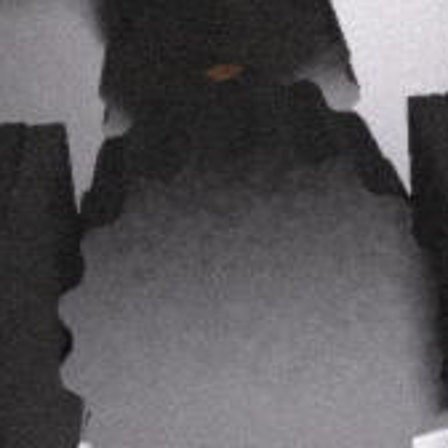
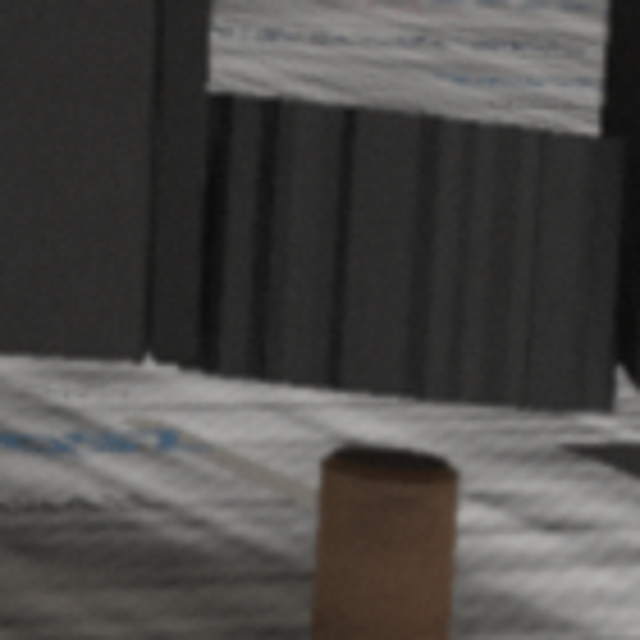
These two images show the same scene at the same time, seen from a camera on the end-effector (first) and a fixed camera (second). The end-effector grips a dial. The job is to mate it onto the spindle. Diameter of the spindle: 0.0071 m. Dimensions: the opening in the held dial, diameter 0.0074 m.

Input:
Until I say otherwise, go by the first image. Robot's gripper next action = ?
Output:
Swing the dial's tail end 9° away from the viewer, pivoting on its leading end. Then guide it straight on.
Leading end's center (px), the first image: (241, 226)
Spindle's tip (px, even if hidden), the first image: (237, 196)
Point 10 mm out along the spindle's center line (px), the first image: (245, 286)
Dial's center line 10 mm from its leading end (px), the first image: (252, 301)
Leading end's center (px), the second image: (397, 390)
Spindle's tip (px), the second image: (391, 458)
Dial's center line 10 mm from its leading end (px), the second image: (409, 193)
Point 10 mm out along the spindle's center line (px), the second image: (403, 265)
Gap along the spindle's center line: 3.5 mm
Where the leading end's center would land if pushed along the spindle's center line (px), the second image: (393, 458)
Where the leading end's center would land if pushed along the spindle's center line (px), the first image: (238, 197)
